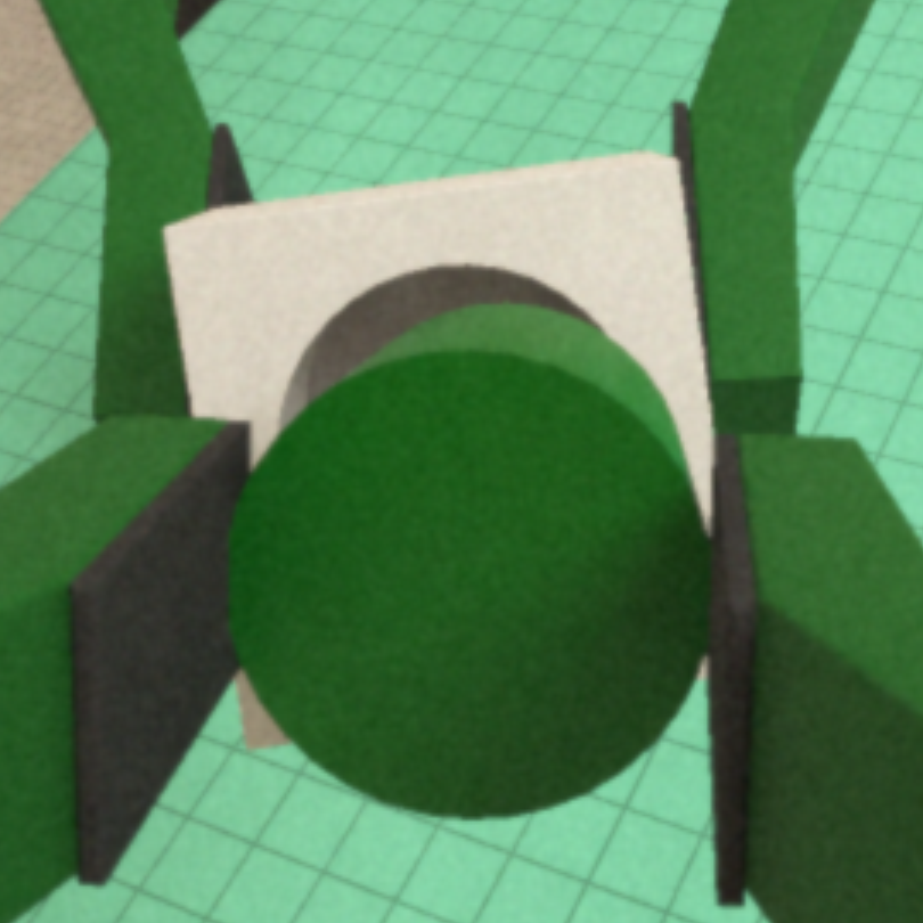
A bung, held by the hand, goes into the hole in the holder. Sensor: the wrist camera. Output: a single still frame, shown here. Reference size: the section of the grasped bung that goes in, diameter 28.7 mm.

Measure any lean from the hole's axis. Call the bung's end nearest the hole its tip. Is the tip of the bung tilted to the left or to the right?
The tip is tilted to the right.
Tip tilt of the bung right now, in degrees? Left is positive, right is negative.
-6°
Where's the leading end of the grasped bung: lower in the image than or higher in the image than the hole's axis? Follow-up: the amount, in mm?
lower, 1.0 mm
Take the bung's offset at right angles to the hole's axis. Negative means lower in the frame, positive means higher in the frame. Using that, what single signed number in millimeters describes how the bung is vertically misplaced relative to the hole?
-1.0 mm
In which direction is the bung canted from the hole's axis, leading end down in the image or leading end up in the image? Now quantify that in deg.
up, 4 degrees
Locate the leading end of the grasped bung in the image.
(506, 479)
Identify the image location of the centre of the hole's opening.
(462, 446)
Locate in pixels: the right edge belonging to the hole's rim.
(644, 442)
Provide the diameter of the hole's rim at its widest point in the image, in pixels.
367 px
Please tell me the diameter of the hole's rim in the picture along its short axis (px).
357 px
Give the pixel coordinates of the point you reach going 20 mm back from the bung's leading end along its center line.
(476, 568)
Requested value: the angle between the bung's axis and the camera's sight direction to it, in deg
17 degrees
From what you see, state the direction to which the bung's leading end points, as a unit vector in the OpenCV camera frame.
[0.01, -0.17, 0.99]
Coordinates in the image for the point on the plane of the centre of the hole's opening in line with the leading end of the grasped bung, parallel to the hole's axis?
(505, 457)
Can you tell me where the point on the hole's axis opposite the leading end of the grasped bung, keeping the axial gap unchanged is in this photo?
(460, 467)
